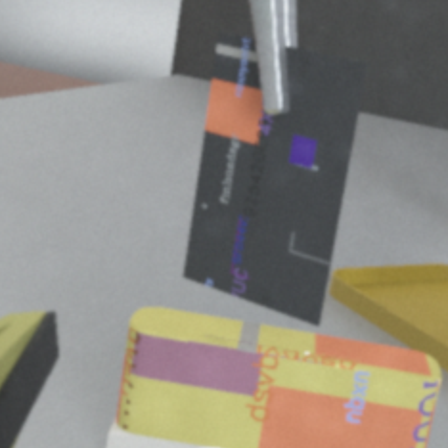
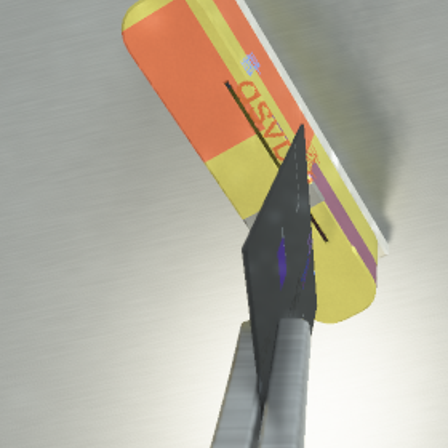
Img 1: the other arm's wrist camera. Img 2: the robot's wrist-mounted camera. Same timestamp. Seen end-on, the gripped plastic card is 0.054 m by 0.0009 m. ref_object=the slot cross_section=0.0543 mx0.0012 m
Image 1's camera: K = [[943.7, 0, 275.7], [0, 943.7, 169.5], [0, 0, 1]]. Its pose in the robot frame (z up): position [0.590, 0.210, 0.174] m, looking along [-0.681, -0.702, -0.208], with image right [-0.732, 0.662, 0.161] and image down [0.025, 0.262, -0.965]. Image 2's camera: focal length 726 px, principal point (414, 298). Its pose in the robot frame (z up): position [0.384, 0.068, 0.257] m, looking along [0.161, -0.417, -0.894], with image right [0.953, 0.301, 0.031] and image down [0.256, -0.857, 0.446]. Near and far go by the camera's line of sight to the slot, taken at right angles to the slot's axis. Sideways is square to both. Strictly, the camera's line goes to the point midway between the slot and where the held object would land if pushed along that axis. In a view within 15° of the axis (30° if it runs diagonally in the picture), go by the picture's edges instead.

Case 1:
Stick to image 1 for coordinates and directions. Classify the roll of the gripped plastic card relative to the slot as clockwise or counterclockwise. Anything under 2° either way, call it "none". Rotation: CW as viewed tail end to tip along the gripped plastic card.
Clockwise
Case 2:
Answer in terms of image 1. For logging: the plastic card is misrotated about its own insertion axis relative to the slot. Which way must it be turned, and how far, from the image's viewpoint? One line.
counterclockwise 28 degrees
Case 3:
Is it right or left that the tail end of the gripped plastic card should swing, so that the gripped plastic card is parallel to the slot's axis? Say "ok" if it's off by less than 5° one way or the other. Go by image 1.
ok
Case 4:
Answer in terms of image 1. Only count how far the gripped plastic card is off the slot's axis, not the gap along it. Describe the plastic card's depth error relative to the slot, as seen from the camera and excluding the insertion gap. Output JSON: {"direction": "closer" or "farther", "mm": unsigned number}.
{"direction": "closer", "mm": 3.7}
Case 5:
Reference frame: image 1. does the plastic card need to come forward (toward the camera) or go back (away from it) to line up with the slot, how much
back, 3.7 mm
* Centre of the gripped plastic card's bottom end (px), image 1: (248, 301)
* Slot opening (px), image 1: (282, 347)
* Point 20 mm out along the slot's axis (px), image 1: (292, 292)
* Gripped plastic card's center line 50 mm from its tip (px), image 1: (272, 156)
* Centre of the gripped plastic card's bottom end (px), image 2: (309, 220)
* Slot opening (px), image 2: (278, 166)
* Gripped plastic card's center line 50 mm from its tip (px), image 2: (287, 299)
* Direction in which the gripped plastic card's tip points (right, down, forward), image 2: [-0.03, -0.45, 0.89]
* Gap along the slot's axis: 15.8 mm
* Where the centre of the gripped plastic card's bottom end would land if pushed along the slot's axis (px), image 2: (314, 201)
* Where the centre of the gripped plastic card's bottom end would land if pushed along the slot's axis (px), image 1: (241, 344)
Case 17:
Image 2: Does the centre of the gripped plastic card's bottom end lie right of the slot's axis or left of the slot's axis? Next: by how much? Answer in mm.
Right, 13.3 mm
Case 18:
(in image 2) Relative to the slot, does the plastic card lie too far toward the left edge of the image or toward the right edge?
It lies too far toward the right edge.
